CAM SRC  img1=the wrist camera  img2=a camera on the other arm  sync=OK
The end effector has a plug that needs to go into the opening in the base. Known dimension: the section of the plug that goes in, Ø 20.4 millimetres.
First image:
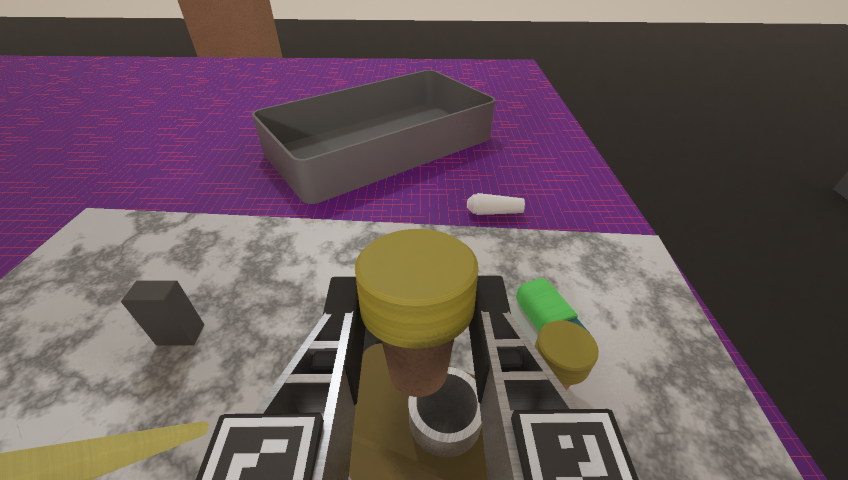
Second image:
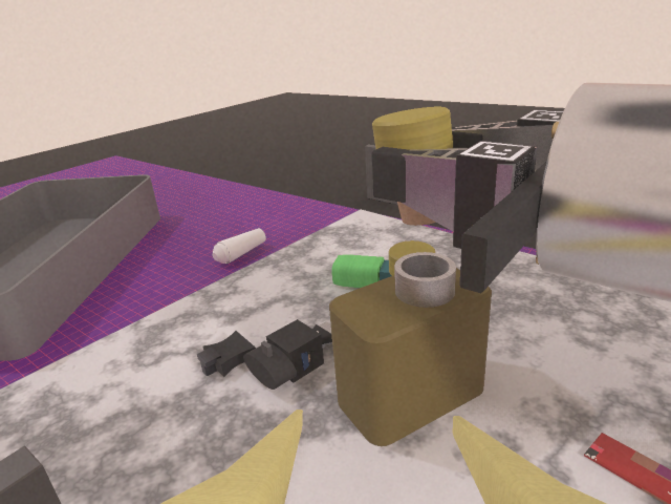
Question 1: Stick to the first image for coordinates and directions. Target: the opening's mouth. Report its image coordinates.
x=446, y=401
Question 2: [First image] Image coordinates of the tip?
x=418, y=371
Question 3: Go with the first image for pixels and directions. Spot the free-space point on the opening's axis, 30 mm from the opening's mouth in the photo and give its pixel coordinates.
x=451, y=354
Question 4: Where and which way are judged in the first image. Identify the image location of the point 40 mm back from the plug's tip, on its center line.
x=416, y=261
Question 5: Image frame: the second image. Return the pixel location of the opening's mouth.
x=425, y=265
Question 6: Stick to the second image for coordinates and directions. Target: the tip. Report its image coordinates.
x=422, y=217
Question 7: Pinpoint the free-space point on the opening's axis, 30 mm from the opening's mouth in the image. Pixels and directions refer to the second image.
x=425, y=202
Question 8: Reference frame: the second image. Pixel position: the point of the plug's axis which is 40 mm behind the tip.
x=410, y=116
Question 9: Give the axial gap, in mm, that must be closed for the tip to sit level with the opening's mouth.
27.6 mm
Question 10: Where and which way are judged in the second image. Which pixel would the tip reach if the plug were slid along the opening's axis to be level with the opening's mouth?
x=422, y=277
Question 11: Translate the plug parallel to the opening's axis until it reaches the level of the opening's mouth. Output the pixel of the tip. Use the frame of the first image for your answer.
x=418, y=413
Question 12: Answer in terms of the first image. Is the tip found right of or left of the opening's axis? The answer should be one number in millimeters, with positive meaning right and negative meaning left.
-9.5
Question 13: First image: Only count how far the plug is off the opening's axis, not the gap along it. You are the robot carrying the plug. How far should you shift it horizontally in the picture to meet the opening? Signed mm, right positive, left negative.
+9.5 mm
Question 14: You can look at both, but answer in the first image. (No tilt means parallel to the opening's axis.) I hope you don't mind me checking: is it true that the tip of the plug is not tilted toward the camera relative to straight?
No
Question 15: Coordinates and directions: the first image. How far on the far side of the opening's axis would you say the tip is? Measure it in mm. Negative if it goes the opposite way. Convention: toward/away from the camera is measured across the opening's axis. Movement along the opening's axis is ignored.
-4.8
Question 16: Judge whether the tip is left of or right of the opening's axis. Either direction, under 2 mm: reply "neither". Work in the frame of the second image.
neither
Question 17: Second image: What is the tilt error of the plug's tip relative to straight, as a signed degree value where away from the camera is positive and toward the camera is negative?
-3.2°
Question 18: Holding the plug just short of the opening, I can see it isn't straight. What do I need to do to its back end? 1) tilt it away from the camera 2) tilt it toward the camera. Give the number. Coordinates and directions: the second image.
2
